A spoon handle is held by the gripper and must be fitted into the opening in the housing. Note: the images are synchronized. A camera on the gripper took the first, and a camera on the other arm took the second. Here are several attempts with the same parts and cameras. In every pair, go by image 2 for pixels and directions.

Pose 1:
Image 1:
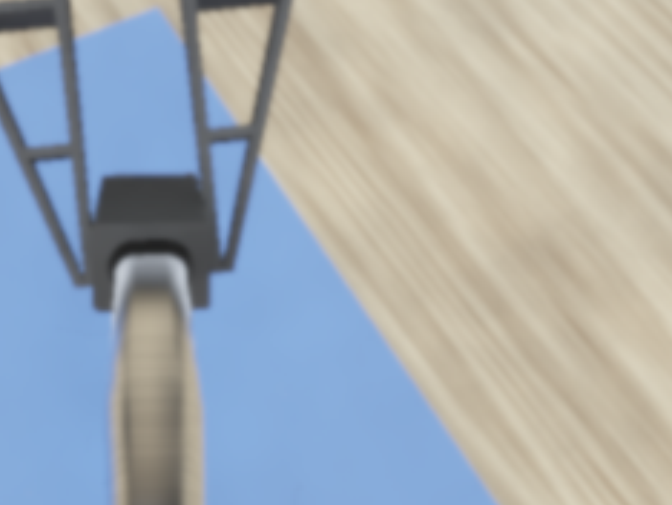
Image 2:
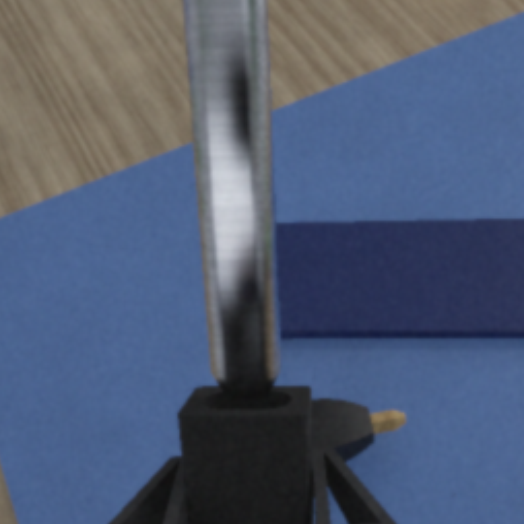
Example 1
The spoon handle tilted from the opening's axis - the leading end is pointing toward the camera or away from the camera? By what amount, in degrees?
0°

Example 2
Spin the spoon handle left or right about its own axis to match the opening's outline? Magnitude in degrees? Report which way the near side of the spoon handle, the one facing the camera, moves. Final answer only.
0°

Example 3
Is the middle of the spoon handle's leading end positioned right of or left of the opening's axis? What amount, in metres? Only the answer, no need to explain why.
0.0000 m

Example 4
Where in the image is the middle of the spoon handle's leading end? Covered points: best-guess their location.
(247, 395)

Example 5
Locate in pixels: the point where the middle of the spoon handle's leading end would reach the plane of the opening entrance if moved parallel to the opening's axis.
(247, 399)

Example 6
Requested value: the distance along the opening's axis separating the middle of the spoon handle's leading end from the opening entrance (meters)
0.0006 m

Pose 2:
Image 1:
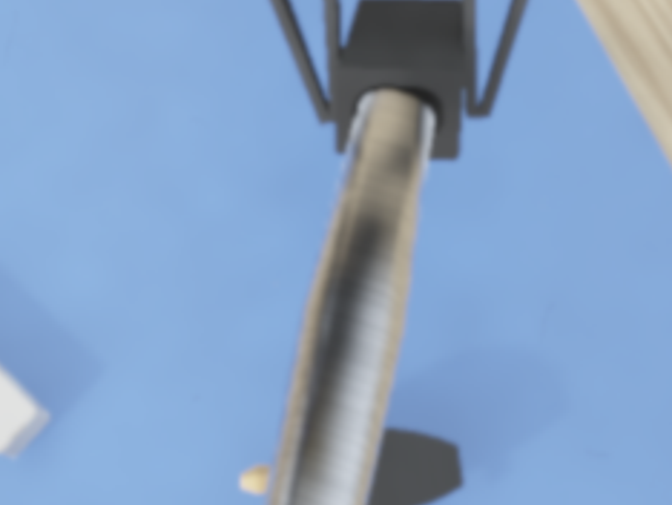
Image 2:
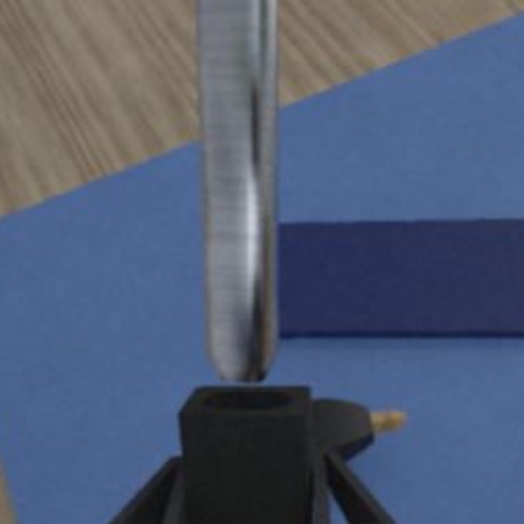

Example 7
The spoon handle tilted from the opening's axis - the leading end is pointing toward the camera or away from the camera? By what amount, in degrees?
Toward, 3°

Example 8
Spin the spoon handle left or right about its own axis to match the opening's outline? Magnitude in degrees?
Right, 15°

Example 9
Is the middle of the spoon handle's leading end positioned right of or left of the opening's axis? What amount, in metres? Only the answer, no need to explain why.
Left, 0.0006 m

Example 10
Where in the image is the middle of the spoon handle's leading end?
(242, 379)

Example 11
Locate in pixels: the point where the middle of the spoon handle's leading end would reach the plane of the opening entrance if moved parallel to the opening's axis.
(244, 406)

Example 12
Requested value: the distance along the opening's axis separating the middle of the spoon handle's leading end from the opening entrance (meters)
0.0041 m

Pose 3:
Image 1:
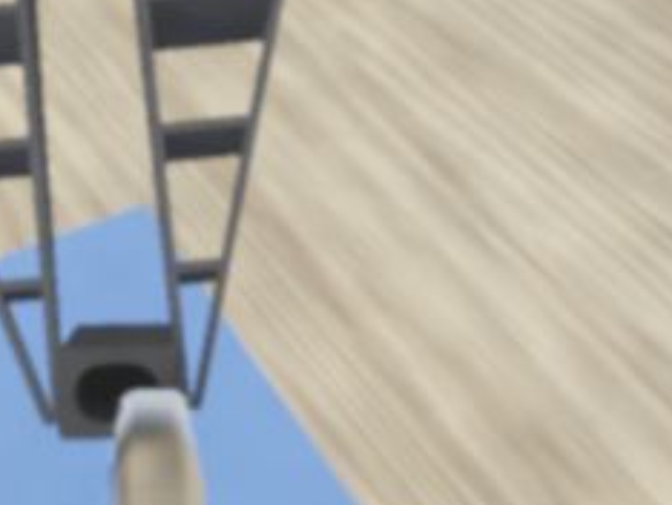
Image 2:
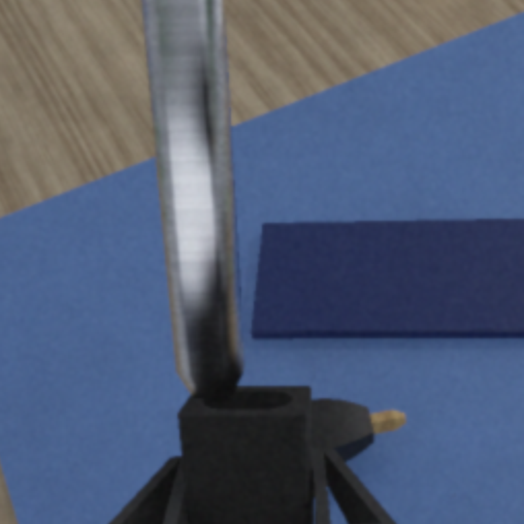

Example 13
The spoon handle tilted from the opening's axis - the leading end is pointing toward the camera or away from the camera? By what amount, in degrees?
0°

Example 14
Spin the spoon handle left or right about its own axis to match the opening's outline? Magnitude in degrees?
0°

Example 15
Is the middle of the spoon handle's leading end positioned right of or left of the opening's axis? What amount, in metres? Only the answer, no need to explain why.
Left, 0.0052 m

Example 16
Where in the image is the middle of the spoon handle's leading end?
(212, 394)

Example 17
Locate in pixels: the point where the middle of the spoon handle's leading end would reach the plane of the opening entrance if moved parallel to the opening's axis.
(212, 395)

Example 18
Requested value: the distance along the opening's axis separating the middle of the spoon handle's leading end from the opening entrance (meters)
0.0001 m

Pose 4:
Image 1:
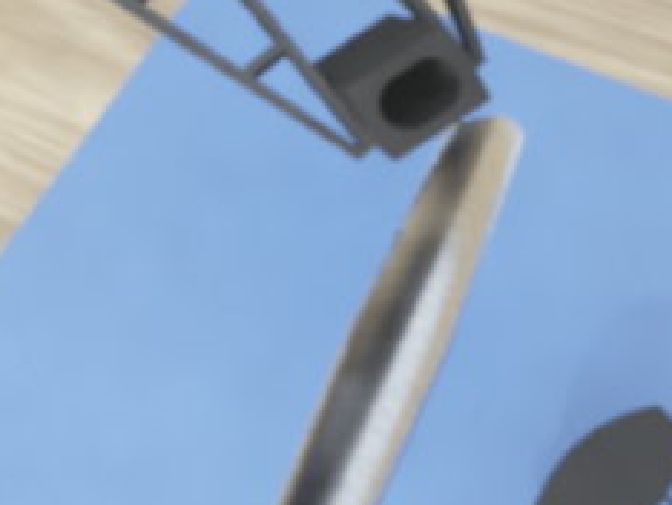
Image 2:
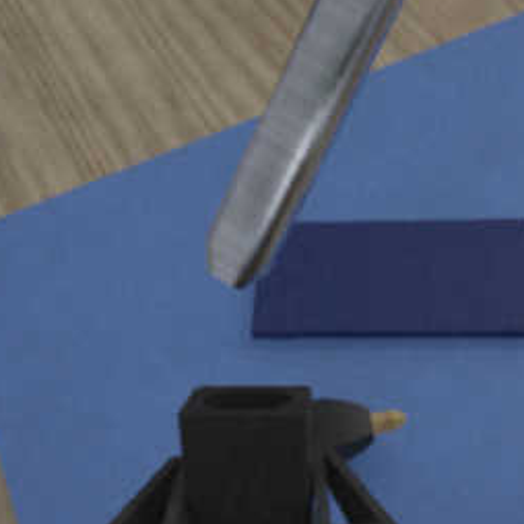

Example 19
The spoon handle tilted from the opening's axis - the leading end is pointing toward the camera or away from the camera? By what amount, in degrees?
Away, 7°

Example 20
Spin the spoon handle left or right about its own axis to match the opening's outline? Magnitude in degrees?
Right, 17°

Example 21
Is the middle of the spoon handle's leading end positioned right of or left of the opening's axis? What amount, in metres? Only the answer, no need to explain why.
Left, 0.0021 m

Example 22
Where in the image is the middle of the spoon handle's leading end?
(226, 279)

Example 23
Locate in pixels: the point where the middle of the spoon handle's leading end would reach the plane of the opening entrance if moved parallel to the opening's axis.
(233, 389)

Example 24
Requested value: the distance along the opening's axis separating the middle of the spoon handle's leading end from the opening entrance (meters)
0.0169 m

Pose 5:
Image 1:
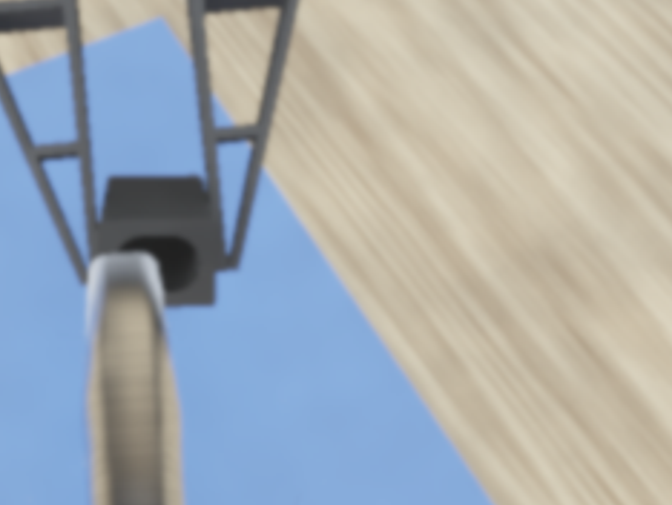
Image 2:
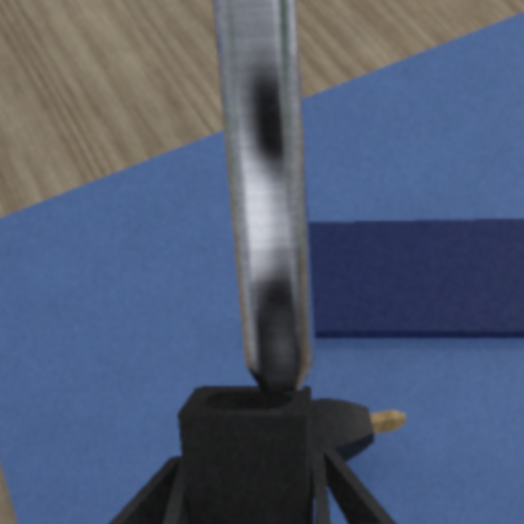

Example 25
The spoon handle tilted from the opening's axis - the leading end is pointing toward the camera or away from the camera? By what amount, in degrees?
Toward, 1°

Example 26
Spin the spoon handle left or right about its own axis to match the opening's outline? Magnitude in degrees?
Left, 2°

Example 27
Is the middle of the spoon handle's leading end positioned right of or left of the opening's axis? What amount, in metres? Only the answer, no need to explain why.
Right, 0.0052 m

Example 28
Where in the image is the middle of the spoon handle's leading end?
(282, 388)

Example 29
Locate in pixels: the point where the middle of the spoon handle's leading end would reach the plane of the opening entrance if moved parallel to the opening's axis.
(282, 400)

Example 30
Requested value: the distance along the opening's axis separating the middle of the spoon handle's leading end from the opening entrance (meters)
0.0018 m
